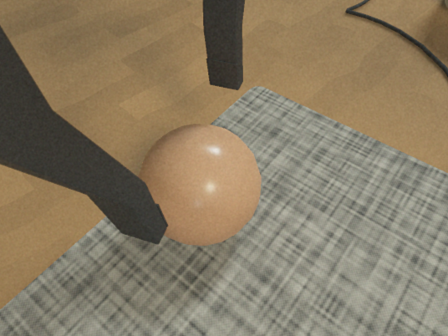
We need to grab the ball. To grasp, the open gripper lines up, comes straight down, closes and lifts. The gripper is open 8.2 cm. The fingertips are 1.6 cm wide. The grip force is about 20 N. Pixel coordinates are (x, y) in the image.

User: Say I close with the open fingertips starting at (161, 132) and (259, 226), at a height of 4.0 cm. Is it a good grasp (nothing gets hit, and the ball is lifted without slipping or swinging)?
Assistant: Yes.
